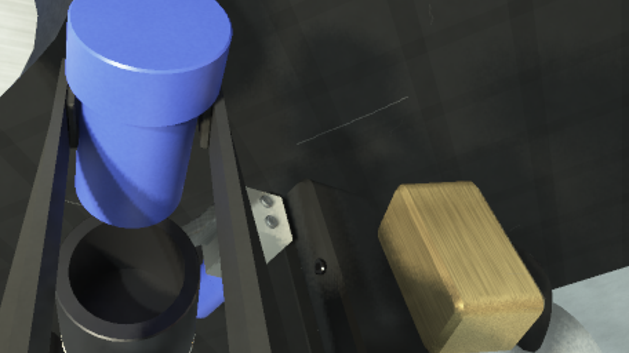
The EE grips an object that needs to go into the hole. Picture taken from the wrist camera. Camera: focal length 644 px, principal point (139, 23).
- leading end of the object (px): (129, 182)
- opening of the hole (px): (126, 267)
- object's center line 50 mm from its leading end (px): (149, 28)
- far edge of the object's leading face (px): (128, 143)
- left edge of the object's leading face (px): (75, 180)
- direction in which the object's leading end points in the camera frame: [-0.10, 0.81, 0.59]
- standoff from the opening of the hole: 20.7 mm
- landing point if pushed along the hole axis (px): (129, 231)

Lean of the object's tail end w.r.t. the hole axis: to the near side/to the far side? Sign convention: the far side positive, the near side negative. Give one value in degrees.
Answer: 1

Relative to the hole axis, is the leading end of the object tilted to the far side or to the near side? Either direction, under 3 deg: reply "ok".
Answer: ok

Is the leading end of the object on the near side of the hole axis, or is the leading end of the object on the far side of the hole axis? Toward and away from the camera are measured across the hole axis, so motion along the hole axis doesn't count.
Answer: far side

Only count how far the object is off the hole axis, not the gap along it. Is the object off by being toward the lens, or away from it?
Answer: Away from the lens, 11.2 mm.
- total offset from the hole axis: 11.2 mm
